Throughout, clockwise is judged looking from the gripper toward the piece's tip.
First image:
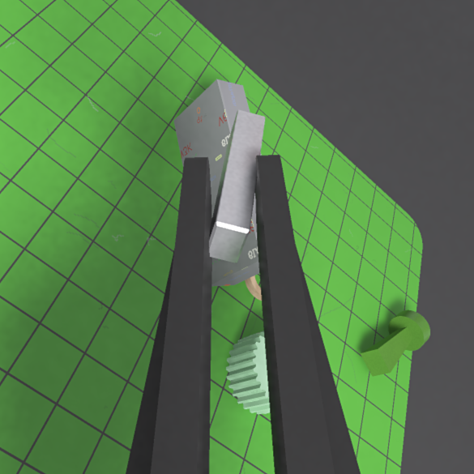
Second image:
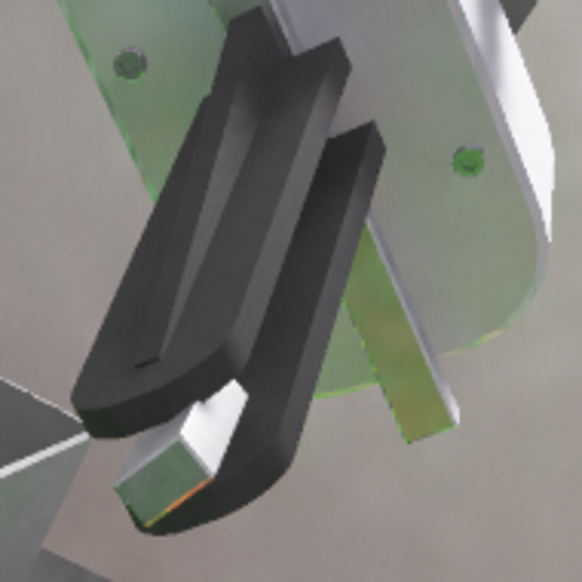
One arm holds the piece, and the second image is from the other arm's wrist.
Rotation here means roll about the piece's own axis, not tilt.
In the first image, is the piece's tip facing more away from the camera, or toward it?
away
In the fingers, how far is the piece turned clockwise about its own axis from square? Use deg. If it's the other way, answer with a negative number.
15
